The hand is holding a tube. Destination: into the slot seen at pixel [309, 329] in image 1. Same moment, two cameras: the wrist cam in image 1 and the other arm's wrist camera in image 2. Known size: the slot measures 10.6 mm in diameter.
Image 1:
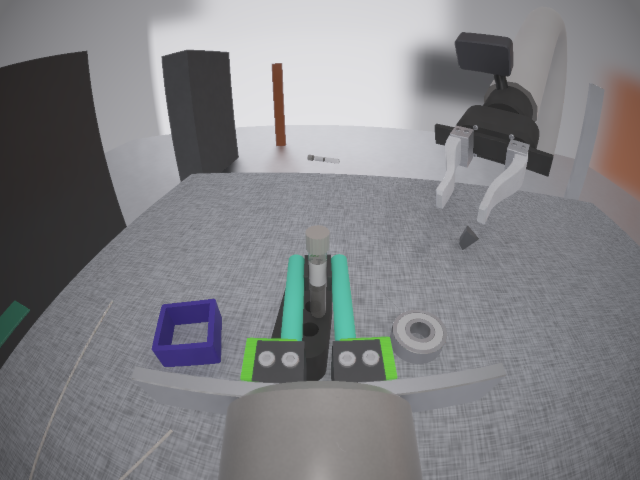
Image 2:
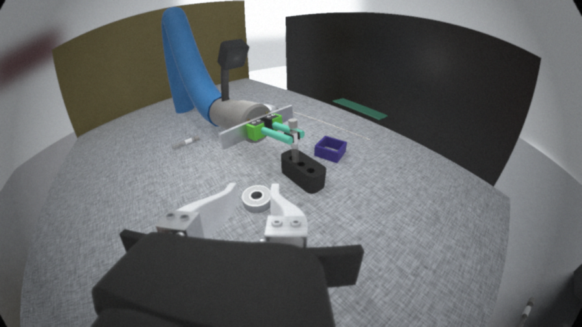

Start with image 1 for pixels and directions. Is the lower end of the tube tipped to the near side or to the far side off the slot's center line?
Far side

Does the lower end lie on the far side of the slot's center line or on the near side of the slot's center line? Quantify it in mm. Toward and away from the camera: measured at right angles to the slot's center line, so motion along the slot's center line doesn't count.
11 mm to the far side

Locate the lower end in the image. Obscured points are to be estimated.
[318, 315]

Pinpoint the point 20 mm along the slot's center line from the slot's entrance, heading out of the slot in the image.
[308, 305]

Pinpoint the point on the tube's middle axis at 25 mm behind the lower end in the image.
[317, 286]

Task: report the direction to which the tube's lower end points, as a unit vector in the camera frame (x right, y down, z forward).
[0.00, 0.79, 0.61]

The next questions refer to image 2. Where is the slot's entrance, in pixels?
[292, 158]

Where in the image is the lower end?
[295, 162]

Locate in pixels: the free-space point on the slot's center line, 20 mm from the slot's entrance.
[292, 145]

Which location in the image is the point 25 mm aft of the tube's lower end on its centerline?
[294, 146]

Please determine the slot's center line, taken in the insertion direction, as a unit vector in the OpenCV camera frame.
[0.02, 0.81, 0.58]

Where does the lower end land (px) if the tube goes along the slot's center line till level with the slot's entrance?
[295, 162]

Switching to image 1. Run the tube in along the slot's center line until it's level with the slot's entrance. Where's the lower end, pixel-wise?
[318, 315]

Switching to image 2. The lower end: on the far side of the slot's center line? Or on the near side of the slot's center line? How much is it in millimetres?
11 mm to the near side

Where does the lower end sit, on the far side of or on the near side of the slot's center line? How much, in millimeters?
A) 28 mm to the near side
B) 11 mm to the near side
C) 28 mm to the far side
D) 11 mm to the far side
B
